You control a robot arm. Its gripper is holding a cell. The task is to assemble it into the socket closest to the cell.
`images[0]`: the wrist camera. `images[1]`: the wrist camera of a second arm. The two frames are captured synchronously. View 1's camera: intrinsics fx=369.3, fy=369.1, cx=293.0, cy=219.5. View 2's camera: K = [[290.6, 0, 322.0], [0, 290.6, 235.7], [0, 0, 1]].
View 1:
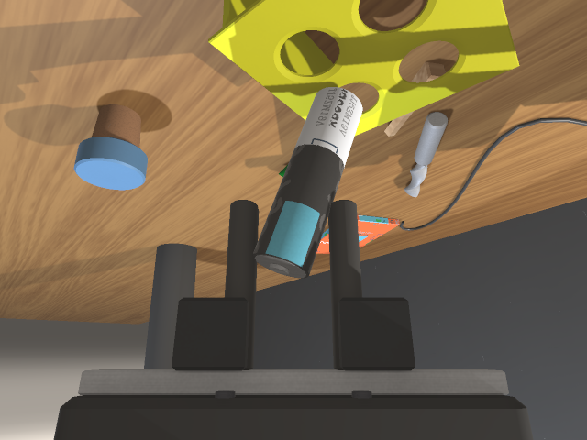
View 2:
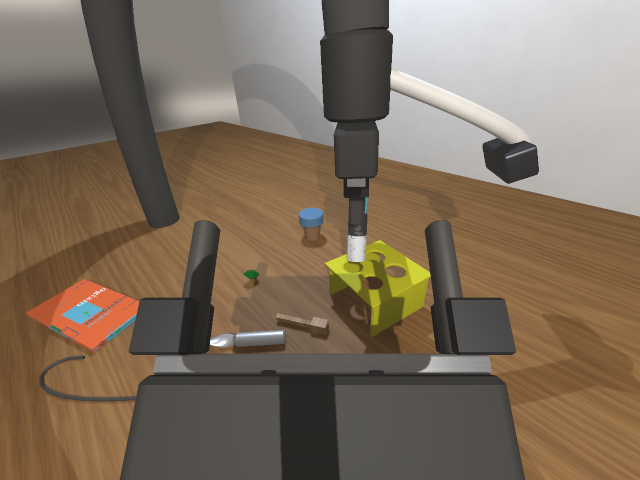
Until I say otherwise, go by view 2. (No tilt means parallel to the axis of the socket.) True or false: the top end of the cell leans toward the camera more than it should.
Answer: False
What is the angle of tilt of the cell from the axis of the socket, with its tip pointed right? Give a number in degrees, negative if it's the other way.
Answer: -1
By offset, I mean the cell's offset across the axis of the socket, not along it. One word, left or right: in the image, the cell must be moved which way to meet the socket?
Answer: left
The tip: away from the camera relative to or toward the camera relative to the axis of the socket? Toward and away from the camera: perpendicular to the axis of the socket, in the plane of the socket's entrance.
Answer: Away
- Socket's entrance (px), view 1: (353, 102)
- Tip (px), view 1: (338, 105)
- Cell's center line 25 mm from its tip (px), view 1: (318, 160)
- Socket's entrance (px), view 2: (353, 265)
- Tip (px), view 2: (356, 259)
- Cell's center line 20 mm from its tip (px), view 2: (356, 239)
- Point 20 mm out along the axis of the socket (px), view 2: (353, 249)
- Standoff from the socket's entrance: 3.1 mm
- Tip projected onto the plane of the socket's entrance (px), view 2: (356, 262)
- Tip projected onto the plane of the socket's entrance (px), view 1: (337, 98)
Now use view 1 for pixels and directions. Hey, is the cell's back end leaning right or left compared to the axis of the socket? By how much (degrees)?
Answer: Left, 20°
